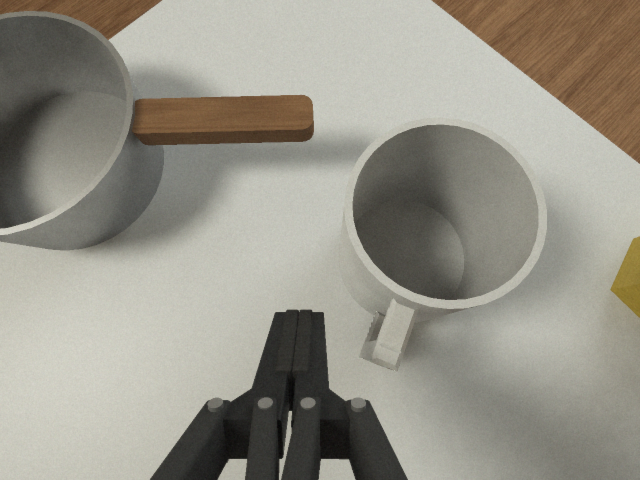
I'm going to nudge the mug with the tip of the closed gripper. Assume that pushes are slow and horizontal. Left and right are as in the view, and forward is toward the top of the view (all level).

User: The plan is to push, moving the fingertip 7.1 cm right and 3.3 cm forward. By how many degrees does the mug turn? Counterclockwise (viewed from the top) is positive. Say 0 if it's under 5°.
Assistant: 33
